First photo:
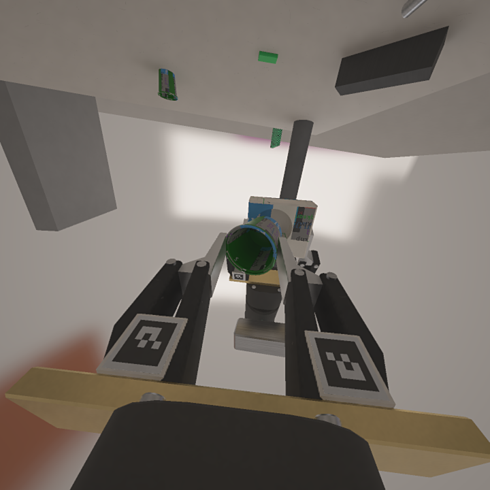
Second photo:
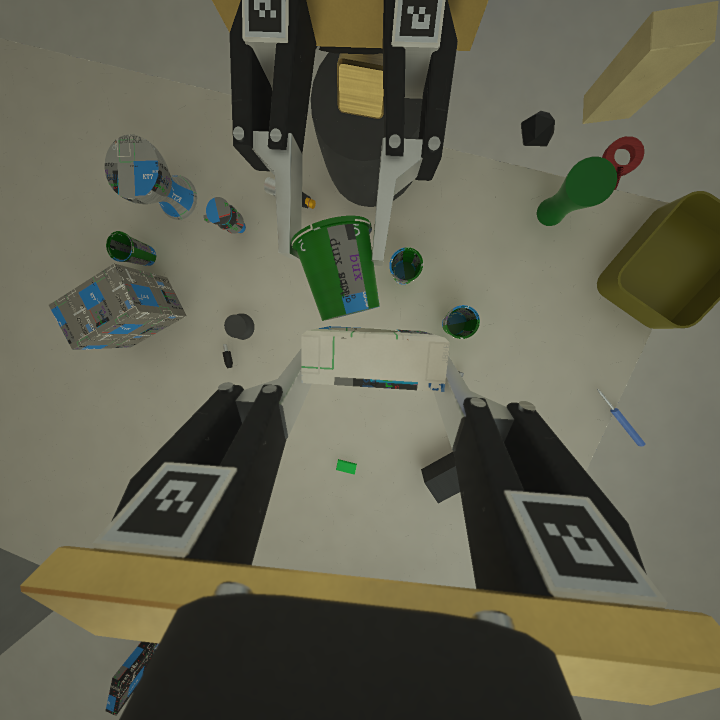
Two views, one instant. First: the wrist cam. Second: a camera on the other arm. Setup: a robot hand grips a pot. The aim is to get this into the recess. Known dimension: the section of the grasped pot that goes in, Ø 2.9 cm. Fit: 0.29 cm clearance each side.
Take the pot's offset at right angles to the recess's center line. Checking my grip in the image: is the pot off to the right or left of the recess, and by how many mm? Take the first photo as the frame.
Left, 7 mm
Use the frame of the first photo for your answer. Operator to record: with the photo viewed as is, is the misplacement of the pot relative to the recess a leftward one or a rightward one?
Leftward
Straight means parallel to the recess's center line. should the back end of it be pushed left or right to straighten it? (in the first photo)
right
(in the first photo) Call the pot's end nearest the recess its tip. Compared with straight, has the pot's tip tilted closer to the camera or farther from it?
Farther from the camera.
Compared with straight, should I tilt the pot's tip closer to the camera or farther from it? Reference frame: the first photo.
Closer to the camera.
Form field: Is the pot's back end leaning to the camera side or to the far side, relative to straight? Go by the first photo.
The back end leans 2° to the camera side.
